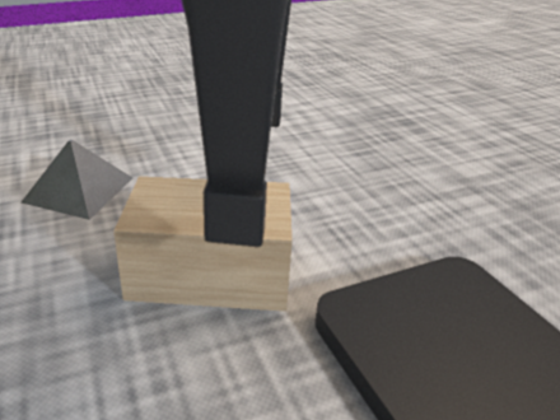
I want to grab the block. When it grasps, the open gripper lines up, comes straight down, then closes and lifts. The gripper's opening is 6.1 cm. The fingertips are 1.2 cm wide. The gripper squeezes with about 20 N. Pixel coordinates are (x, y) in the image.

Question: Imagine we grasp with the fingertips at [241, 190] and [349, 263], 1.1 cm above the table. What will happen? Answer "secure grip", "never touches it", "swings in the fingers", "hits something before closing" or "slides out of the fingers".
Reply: slides out of the fingers
